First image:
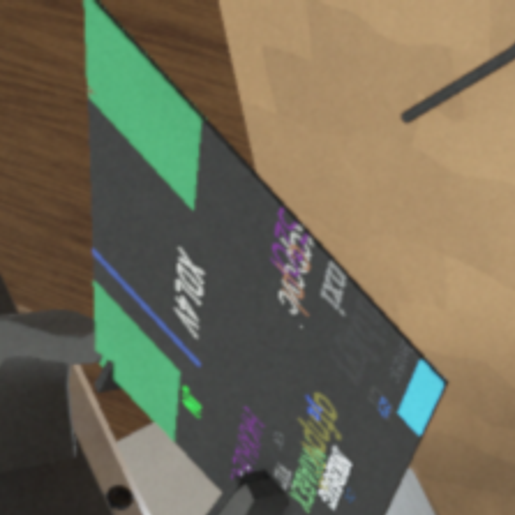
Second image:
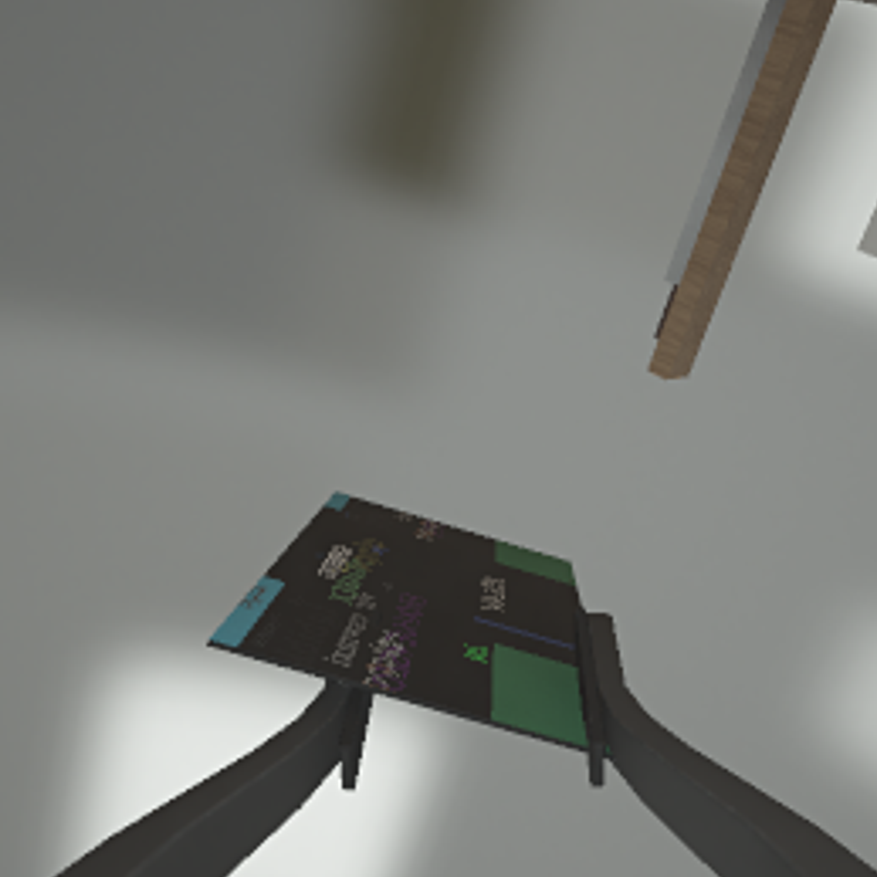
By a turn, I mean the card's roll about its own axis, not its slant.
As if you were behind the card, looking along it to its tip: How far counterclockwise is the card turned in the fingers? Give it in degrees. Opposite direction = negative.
-17
